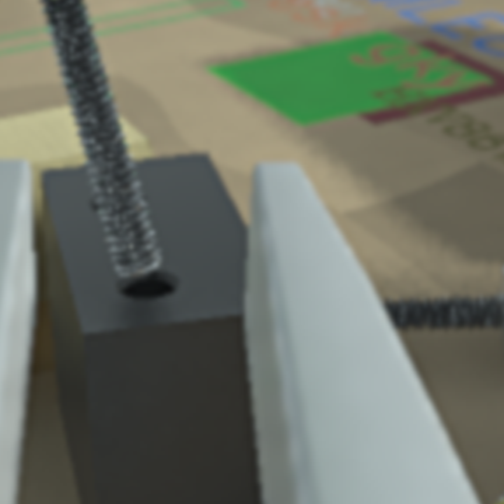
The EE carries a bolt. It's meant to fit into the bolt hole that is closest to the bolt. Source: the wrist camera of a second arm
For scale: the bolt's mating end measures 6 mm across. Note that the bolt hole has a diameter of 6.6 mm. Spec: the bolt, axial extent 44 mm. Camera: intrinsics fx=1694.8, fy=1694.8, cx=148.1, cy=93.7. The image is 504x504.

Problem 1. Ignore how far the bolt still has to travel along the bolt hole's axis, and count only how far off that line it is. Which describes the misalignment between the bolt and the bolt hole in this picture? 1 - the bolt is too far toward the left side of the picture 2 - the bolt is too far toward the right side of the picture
1
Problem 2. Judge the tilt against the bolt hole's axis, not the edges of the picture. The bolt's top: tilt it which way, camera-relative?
Toward the camera.
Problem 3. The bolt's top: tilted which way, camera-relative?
Away from the camera.
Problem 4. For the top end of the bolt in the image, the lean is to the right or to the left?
left
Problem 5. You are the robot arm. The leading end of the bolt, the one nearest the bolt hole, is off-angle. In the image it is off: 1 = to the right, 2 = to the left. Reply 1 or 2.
1
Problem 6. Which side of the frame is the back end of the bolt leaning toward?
Left
